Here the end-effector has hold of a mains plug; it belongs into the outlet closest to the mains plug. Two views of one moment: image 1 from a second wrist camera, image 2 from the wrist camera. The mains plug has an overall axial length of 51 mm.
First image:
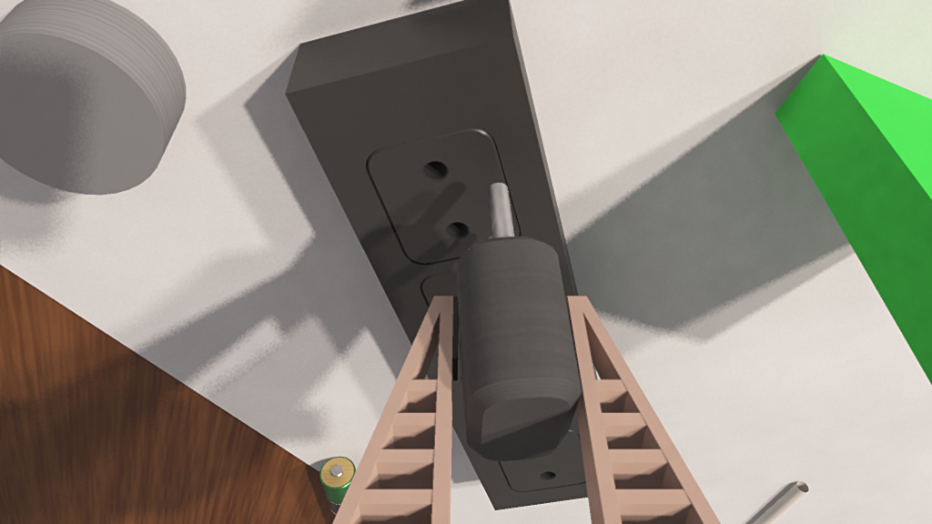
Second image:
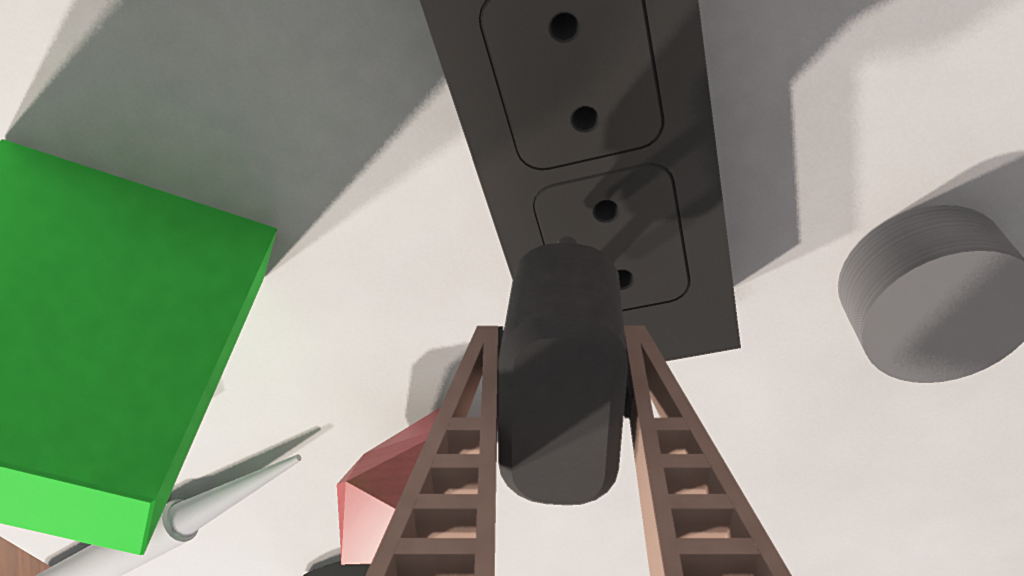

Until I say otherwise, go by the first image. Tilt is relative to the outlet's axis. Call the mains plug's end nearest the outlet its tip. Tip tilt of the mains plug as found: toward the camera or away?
As found, the tip is tilted 12° toward the camera.

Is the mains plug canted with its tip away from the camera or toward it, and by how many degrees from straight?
Tip toward the camera, 12°

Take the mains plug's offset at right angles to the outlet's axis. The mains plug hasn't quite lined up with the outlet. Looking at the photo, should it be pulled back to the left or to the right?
It should be pulled back to the left.

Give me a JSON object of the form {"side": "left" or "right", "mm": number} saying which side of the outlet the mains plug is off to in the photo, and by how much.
{"side": "right", "mm": 11.1}

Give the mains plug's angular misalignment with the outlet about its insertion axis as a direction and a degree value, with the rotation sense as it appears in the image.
clockwise 15 deg

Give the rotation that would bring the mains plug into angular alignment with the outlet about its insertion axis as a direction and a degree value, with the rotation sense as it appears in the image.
anticlockwise 15 deg

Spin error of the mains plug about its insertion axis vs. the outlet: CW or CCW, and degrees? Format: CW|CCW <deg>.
CW 15

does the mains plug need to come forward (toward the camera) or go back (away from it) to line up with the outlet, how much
back, 3.6 mm

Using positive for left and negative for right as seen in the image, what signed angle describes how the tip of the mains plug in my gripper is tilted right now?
3°

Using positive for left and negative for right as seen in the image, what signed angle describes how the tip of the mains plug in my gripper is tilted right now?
3°

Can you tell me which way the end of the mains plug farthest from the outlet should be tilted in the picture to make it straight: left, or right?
Left
